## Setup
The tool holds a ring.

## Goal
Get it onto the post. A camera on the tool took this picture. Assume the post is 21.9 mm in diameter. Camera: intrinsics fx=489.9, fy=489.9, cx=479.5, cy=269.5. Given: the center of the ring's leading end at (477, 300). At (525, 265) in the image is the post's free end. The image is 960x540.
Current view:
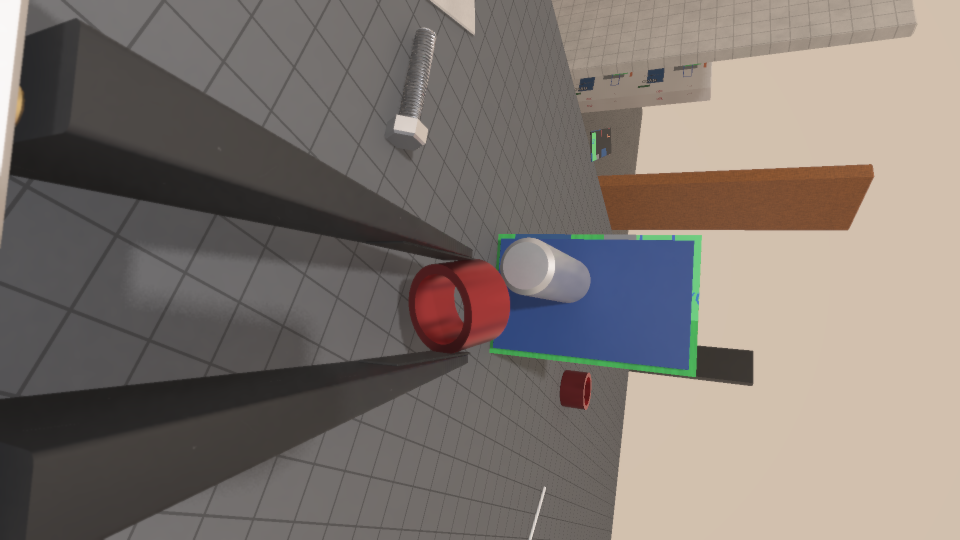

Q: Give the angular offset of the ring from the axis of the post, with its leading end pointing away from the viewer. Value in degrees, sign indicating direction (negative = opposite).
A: -15
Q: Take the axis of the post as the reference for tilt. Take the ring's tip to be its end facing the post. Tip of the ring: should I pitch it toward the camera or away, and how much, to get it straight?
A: Away, 15°
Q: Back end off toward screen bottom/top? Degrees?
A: Toward screen bottom, 15°
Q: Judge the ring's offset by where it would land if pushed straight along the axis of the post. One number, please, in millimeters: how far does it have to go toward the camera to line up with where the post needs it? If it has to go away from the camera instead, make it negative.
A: +9 mm
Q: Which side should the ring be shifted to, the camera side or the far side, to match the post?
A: The camera side, 9 mm.
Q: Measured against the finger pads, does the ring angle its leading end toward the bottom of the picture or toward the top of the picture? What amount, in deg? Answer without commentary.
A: Up, 11°
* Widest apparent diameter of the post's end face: 48 px
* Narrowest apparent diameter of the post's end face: 45 px
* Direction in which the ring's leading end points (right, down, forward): [0.66, -0.11, 0.74]
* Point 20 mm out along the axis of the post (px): (505, 258)
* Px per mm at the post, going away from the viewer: 2.5
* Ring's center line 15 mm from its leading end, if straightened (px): (458, 298)
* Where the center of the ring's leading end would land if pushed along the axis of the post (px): (494, 302)
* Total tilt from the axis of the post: 21°
